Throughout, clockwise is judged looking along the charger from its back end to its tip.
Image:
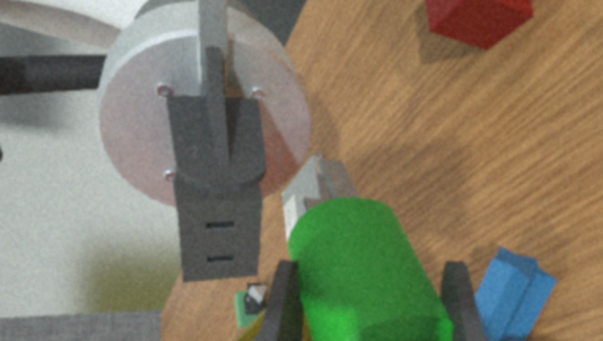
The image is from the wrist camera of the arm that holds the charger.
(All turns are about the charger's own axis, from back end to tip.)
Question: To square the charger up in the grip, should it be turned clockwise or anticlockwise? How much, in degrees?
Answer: anticlockwise, 23°
